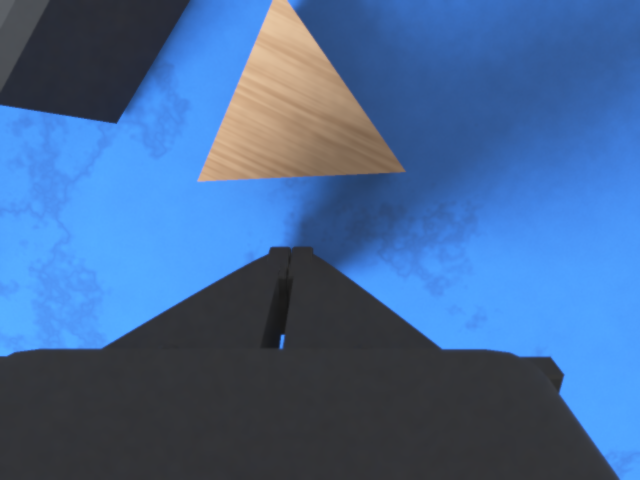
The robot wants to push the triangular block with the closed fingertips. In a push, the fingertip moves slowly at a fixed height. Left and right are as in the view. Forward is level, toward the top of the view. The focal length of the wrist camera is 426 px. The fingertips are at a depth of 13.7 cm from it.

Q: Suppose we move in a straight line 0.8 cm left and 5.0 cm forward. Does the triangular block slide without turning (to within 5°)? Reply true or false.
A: false

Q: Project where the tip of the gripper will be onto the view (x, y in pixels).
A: (262, 111)

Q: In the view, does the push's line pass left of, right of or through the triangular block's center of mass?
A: Left of it
